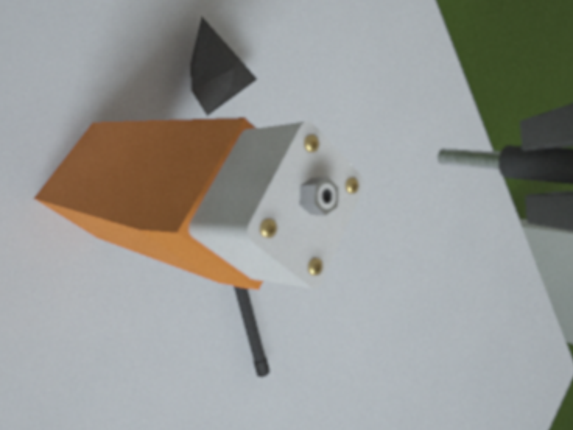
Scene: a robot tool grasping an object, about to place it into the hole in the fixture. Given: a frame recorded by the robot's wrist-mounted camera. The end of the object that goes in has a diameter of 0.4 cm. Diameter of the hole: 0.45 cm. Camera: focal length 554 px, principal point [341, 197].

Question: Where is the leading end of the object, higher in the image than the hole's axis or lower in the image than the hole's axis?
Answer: higher
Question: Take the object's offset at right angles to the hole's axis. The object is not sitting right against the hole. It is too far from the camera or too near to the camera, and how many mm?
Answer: Too far from the camera, by 6.1 mm.
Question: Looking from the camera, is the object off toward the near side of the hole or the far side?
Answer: Far side
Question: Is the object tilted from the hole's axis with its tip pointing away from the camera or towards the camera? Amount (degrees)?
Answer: away, 5 deg
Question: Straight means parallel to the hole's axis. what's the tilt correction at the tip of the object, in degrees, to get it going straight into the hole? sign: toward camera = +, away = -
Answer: +5°
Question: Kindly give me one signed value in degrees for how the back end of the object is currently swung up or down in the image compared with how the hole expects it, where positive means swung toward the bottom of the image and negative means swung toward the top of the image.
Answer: +7°
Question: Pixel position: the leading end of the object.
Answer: [440, 156]
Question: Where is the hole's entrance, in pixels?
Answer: [327, 196]
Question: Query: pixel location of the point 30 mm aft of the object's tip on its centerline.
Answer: [560, 165]
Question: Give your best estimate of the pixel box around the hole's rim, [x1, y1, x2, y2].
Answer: [321, 188, 332, 204]
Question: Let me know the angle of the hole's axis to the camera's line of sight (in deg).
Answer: 46 deg
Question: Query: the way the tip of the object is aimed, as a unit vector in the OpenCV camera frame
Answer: [-0.68, -0.12, 0.73]
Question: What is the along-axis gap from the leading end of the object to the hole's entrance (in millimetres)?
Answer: 32.9 mm
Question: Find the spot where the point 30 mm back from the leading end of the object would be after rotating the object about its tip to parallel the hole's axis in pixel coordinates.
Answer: [565, 148]
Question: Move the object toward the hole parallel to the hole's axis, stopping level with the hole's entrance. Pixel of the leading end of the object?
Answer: [340, 162]
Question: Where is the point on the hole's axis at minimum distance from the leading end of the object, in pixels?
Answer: [427, 195]
